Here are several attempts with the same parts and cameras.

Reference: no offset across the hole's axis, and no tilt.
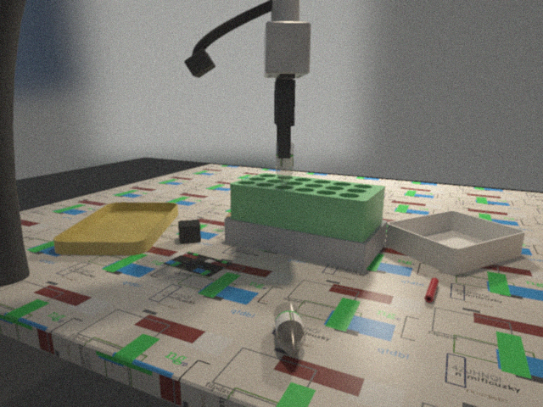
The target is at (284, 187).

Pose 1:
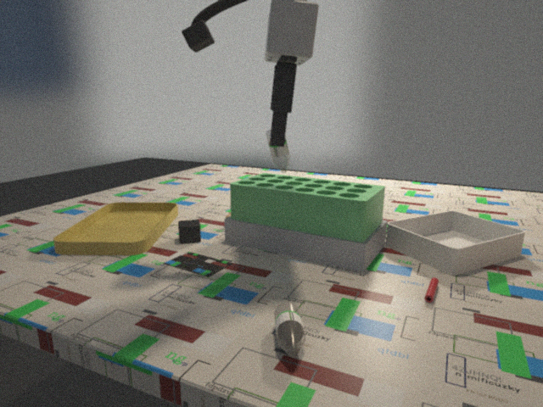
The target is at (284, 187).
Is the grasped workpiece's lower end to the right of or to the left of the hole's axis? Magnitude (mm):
0.3 mm left
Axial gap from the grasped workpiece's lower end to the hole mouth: 24.7 mm

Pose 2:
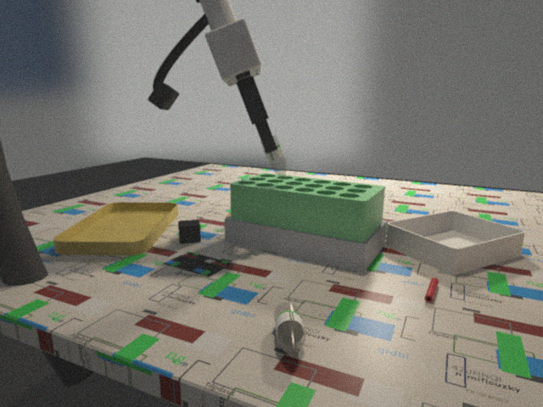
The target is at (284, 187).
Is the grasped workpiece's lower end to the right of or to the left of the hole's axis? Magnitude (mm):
1.2 mm left
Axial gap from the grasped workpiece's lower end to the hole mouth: 11.5 mm

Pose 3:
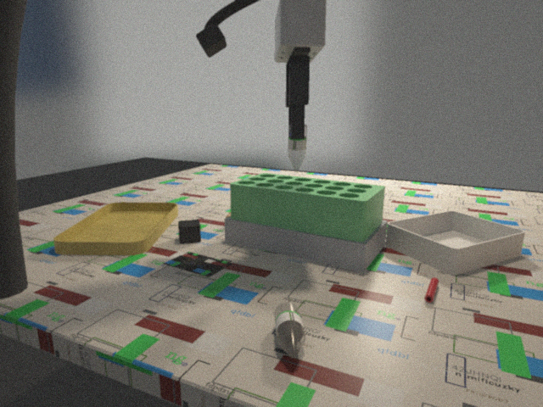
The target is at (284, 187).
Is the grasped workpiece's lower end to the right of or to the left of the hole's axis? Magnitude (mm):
18.0 mm right
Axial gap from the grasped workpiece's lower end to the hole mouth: 28.6 mm

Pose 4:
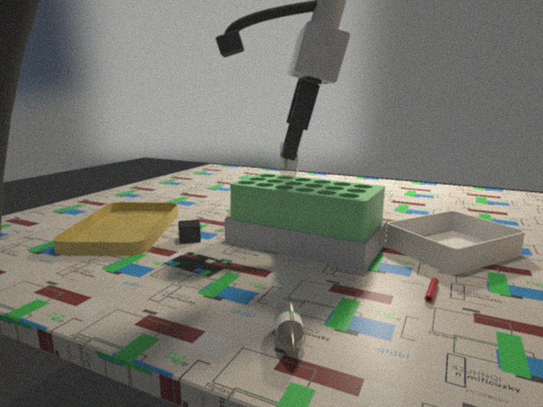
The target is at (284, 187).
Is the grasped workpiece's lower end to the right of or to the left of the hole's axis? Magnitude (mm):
5.6 mm right
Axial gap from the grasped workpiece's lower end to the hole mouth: 0.7 mm

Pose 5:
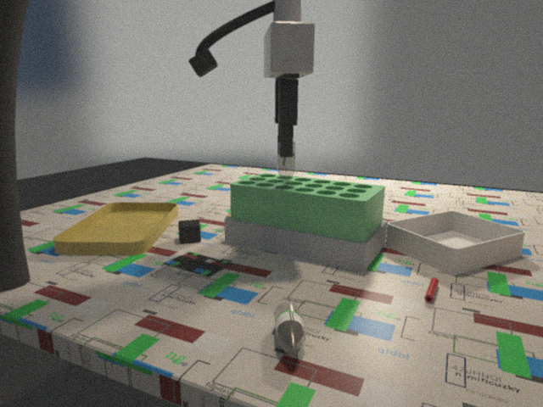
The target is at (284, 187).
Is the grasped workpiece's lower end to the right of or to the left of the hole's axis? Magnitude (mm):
2.5 mm right
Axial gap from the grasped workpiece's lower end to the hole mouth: 0.8 mm

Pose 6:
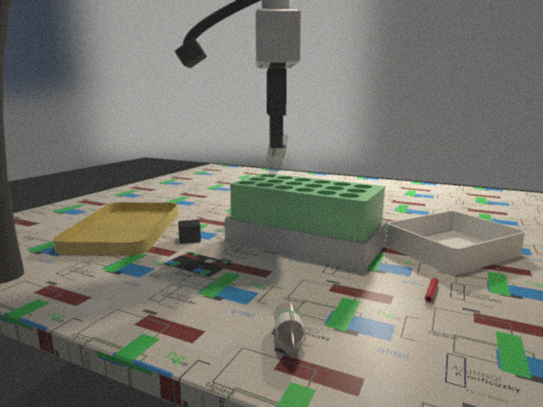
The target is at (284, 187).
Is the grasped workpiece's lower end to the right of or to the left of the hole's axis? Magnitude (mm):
19.4 mm left
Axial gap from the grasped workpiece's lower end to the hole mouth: 15.1 mm
